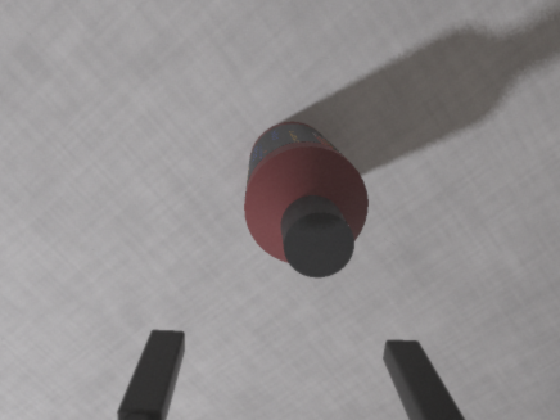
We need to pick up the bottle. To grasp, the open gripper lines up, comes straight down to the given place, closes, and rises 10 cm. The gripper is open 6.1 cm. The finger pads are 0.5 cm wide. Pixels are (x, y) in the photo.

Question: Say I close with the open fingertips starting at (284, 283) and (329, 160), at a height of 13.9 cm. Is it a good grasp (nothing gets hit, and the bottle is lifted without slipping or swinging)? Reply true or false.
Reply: true
